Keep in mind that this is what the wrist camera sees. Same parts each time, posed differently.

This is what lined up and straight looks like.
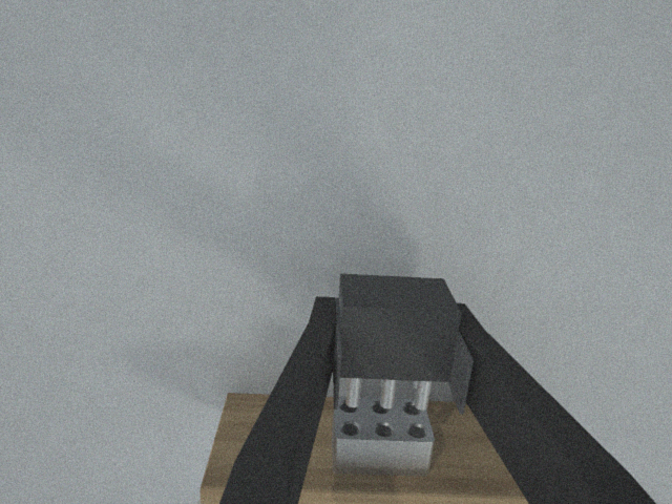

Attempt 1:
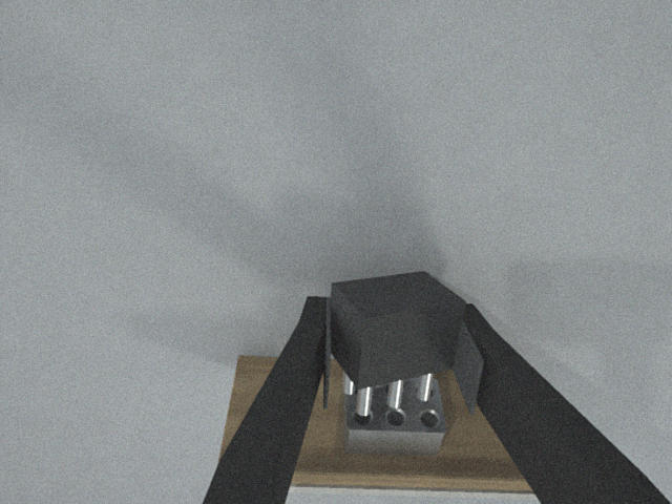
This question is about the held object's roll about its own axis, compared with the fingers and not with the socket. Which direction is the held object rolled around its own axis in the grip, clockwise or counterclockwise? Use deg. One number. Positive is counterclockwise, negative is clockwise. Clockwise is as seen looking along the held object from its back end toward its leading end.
22.4
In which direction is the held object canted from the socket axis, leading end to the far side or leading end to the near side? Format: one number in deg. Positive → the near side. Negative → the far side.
16.9
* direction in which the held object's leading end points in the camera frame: [-0.06, 0.93, 0.37]
